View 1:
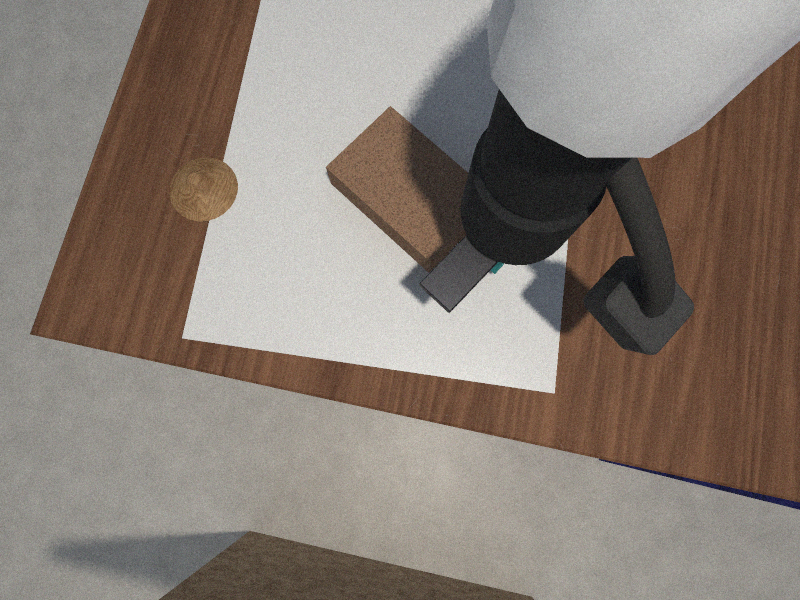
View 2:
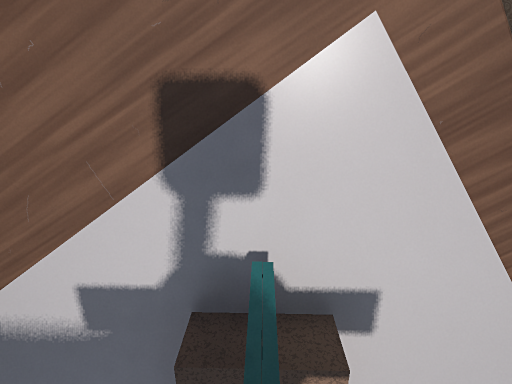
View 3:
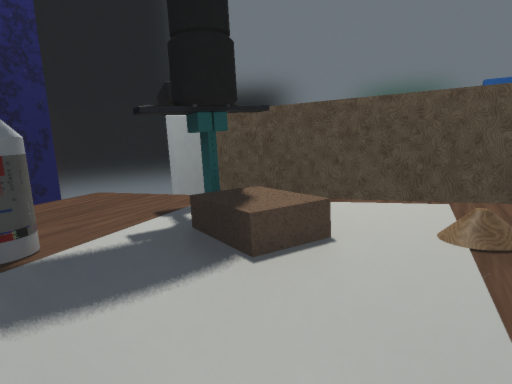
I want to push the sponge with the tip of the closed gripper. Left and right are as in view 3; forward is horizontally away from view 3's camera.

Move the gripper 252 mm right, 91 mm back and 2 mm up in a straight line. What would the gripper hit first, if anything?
The sponge
